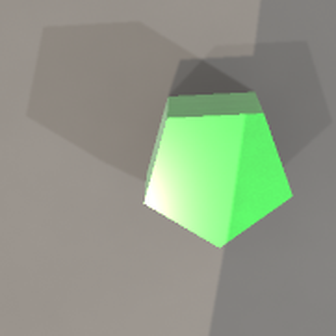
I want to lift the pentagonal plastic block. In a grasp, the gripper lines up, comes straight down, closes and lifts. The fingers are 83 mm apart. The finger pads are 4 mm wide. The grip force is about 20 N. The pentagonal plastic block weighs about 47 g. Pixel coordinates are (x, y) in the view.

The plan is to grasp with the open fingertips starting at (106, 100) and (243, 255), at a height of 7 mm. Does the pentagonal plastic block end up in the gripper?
Yes.
